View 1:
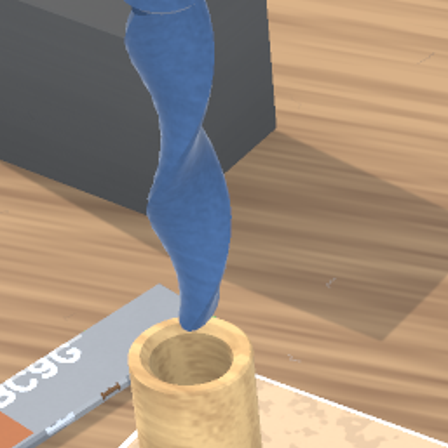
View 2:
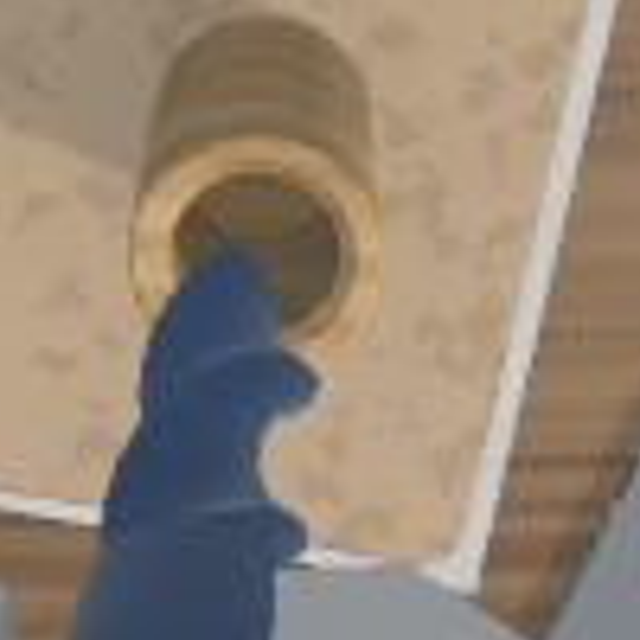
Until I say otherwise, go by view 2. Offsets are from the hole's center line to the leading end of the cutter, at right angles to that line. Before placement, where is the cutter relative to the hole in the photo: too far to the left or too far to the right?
It's too far to the left.
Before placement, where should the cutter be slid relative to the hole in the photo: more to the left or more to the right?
It should be slid more to the right.
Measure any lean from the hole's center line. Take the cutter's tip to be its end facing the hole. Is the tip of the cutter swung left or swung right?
It's swung right.
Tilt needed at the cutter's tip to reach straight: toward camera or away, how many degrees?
Toward, 3°
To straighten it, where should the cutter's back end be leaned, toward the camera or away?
It should be leaned away from the camera.
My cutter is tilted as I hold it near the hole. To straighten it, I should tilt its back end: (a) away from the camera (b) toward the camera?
a
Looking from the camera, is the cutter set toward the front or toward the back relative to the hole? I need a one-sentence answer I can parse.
It is set toward the back.
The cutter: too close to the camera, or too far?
Too far
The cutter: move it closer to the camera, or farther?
Closer
